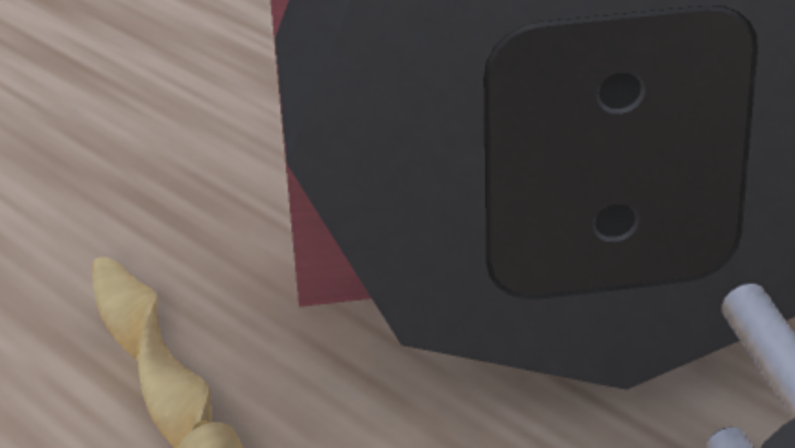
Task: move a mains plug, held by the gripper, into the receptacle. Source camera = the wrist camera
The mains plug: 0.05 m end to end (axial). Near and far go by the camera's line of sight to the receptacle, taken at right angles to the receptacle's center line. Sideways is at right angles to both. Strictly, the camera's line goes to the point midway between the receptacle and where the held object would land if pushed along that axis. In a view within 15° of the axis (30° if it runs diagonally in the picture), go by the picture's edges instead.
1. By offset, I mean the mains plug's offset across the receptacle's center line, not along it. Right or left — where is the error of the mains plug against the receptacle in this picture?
Right
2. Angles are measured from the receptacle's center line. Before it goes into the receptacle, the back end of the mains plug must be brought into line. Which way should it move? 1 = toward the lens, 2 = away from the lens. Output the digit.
1
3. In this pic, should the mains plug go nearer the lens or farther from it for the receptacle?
Farther
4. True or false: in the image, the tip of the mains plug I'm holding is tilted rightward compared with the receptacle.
False
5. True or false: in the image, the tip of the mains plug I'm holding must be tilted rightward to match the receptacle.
True
